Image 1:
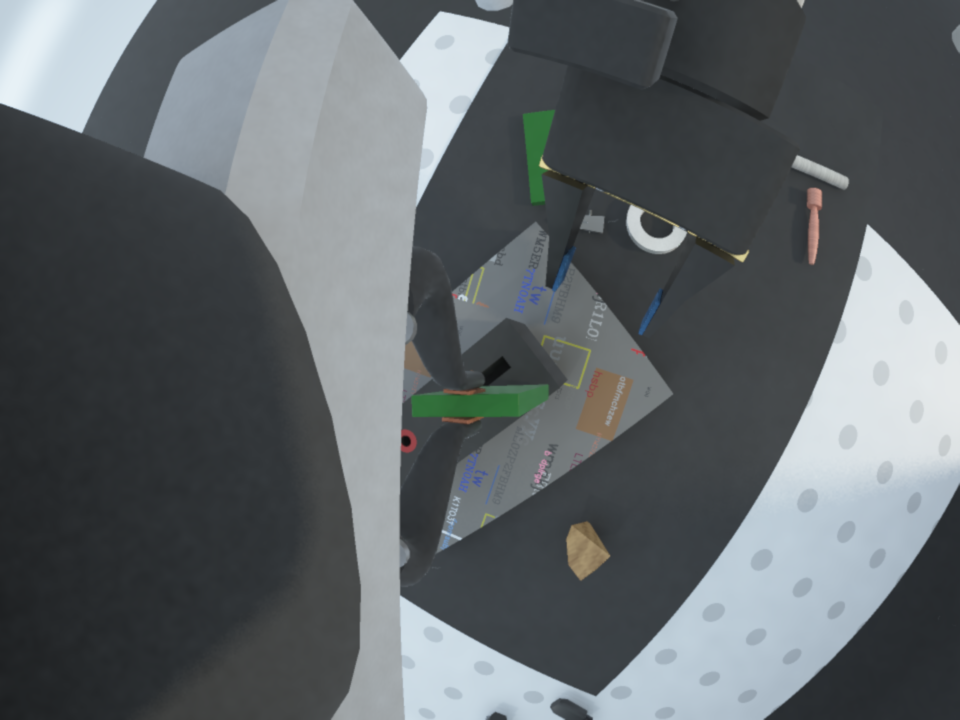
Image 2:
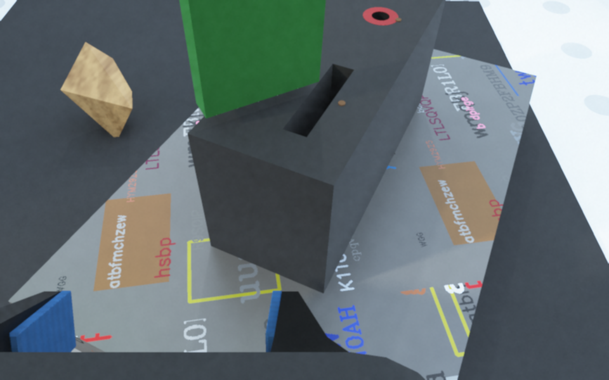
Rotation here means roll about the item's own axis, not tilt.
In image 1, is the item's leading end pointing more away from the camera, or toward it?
Away
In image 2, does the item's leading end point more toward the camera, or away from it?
Away
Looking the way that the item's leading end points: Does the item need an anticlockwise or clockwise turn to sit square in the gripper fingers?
Clockwise
